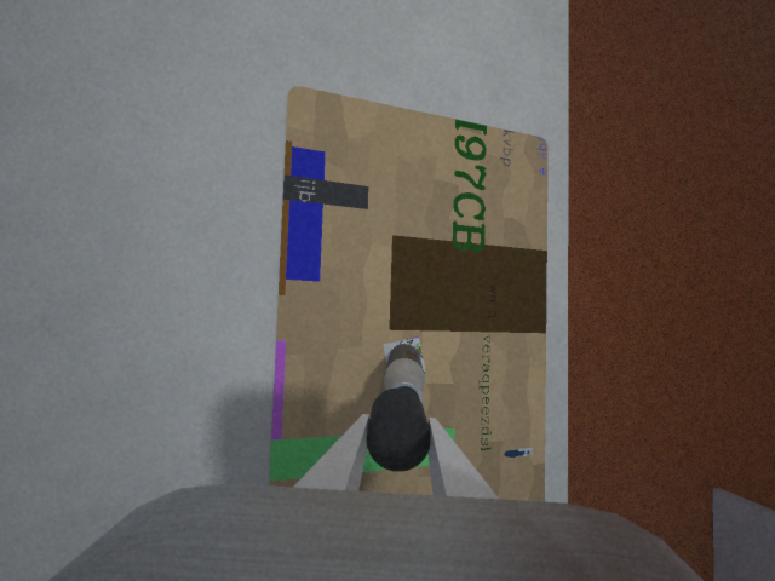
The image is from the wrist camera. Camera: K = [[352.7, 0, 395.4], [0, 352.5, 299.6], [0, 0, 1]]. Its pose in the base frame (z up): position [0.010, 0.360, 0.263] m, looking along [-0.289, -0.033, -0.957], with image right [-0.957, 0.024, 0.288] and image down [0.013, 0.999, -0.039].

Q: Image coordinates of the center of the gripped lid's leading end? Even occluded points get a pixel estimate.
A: x=397, y=414

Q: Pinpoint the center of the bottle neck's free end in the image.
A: x=404, y=400

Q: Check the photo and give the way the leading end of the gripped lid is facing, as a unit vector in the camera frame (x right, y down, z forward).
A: [-0.01, -0.03, 1.00]

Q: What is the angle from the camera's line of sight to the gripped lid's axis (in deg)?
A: 19.5

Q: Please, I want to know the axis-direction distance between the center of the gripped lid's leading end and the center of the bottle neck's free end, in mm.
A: 24.2

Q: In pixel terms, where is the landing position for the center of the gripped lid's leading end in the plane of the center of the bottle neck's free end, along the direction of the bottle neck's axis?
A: x=398, y=396

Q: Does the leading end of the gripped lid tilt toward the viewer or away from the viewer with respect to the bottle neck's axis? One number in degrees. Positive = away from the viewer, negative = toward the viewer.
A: -0.2

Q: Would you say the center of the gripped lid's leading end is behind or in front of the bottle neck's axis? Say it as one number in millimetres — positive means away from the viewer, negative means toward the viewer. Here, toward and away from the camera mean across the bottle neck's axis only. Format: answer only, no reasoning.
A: -2.0

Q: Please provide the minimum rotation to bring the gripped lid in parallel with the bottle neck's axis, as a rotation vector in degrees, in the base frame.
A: [0, 2, 0]

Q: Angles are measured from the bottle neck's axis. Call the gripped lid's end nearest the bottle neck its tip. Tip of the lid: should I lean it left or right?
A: Right.

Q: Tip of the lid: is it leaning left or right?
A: Left.

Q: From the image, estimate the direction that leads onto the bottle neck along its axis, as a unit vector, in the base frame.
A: [-0.31, -0.06, -0.95]

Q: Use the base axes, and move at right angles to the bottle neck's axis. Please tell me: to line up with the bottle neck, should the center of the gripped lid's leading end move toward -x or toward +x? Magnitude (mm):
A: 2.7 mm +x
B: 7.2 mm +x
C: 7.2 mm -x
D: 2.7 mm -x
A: D

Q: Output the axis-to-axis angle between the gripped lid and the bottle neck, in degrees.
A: 2.1
